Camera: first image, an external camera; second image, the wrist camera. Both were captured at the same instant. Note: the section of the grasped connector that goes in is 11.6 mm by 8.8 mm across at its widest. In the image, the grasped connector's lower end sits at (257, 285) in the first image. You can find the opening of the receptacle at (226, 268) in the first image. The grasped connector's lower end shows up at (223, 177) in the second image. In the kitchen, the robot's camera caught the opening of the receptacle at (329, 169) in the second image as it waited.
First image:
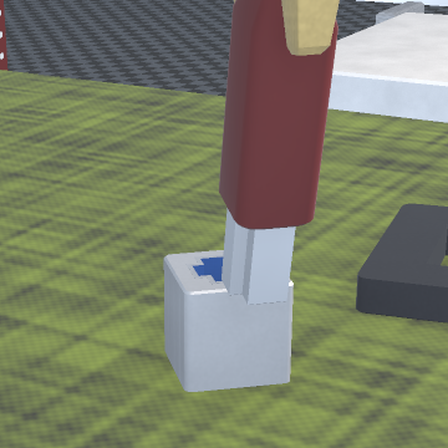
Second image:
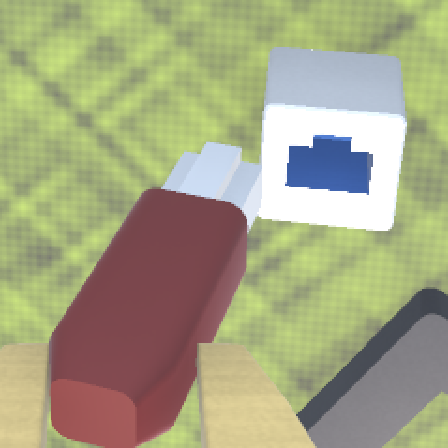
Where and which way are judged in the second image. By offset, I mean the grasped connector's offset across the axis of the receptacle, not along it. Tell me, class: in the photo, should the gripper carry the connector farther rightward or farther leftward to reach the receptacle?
It should carry it farther rightward.
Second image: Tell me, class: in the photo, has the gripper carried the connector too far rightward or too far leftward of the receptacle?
It has carried it too far leftward.
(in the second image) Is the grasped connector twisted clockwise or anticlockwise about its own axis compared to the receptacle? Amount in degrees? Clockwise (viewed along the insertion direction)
anticlockwise, 1.6°
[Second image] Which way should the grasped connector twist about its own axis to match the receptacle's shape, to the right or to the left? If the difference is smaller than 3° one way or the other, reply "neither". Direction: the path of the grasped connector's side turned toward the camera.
neither
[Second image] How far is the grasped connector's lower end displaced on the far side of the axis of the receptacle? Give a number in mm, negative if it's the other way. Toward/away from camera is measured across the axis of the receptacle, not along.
1.3
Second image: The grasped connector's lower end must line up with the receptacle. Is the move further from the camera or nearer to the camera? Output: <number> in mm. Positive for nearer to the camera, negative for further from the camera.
1.3
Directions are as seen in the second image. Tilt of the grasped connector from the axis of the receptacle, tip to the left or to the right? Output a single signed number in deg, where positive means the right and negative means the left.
11.7
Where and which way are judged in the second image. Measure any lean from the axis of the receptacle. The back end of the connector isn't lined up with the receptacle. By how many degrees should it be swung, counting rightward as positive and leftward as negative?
+11.7°
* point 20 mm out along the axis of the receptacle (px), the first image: (228, 158)
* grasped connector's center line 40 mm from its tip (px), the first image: (280, 57)
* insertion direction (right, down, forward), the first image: [0.04, 0.90, 0.43]
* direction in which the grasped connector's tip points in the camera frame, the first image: [0.00, 0.80, 0.60]
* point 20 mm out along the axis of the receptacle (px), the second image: (328, 249)
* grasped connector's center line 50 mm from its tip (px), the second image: (100, 401)
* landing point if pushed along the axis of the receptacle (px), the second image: (224, 168)
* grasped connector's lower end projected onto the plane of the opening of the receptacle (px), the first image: (256, 297)
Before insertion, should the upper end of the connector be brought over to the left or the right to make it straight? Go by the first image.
left
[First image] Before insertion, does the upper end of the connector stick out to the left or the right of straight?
right
